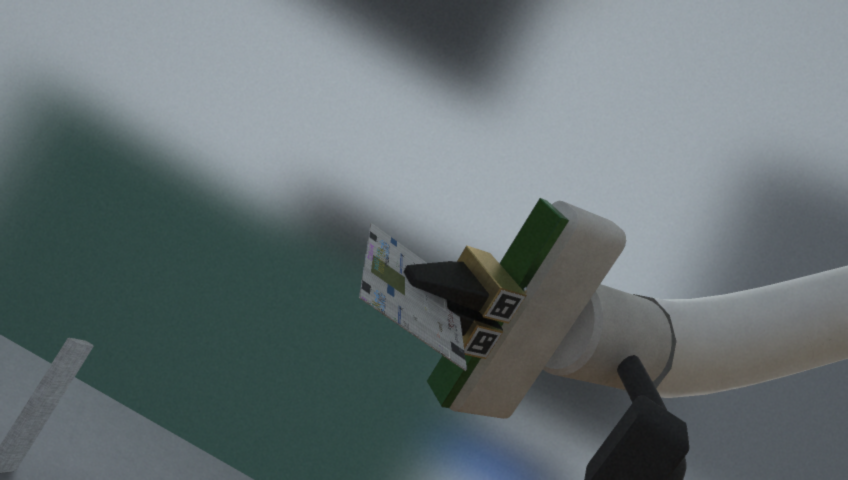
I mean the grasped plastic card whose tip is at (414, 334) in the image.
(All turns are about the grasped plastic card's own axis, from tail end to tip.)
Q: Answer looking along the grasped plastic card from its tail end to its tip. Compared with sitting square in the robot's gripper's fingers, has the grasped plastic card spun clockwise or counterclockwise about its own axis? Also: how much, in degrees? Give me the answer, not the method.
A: 9.9° counterclockwise
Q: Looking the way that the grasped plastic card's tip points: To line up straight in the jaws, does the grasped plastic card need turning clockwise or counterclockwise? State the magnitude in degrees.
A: 9.9° clockwise
